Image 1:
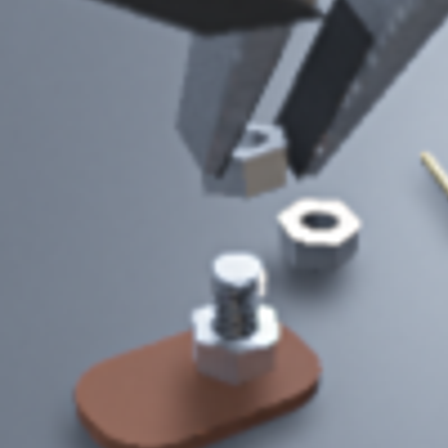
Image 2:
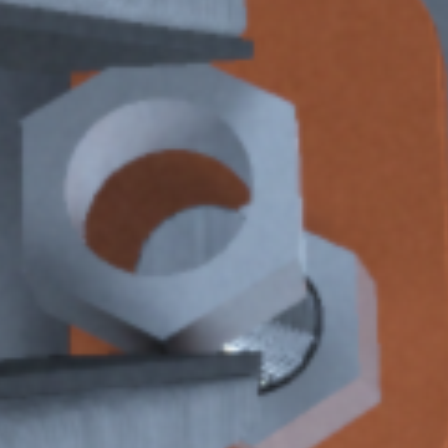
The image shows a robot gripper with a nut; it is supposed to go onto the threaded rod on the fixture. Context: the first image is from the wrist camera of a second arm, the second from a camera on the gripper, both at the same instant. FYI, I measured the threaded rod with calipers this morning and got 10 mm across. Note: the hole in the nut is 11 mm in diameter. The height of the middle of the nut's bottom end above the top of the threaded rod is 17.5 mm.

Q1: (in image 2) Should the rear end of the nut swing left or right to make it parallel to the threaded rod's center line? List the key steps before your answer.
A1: Bottom at [172, 233]
10 mm back along its center line: [156, 177]
If it were straight, that would be at [127, 183]
The difference has a component of 28.7 px right
At about 16.82 px/mm, that's 28.7 / 16.82 = 1.7 mm
Its rear end leans asin(1.7 / 10) = 10° that way, so its bottom points left
Answer: left
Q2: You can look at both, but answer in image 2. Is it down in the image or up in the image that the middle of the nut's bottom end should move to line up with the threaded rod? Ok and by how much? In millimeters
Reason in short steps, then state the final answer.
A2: Bottom at [172, 233], threaded rod at [202, 271]
Gap along the axis ≈ 17.5 mm
Pushed straight on, it lands at [238, 307]
Its miss has a component of 38.5 px down in the image
Scale that way ≈ 14.16 px/mm
Offset = 38.5 / 14.16 = 2.7 mm
Answer: up, 2.7 mm
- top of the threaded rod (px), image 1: [237, 267]
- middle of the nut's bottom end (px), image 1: [244, 181]
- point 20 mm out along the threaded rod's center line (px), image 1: [239, 179]
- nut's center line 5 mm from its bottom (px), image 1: [242, 157]
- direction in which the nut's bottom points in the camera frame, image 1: [0.06, 0.87, 0.50]
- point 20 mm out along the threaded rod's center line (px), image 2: [121, 181]
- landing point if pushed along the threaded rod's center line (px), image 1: [242, 257]
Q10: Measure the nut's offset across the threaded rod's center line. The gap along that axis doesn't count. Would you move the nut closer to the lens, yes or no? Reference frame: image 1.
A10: Yes
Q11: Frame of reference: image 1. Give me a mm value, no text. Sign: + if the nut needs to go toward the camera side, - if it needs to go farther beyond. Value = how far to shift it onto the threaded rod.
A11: 3.6
